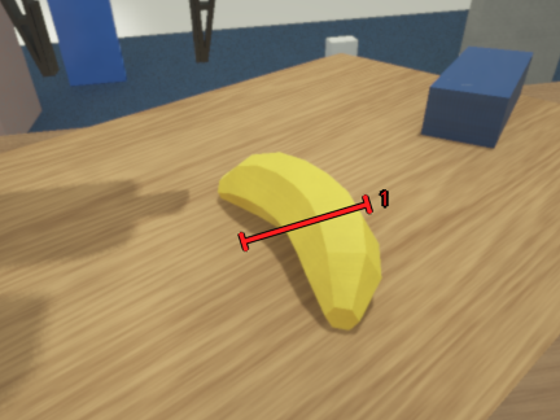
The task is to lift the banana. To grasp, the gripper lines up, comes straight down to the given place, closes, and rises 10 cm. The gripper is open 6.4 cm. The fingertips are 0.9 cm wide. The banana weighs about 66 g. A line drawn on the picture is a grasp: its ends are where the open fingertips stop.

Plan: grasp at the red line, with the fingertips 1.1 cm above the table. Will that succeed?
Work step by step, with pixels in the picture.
Open fingertips: (243, 241) and (367, 204)
Way in: clear.
The fingers overlap it by 1.9 cm from their tips.
Width at the pads: 3.4 cm
Once gripped, the pads press on it head-on.
Weight: about 66 g
Center of mass: (301, 213), 0.3 cm horizontally from the middle of where it's gripped
The pads can hold that.
Answer: Yes
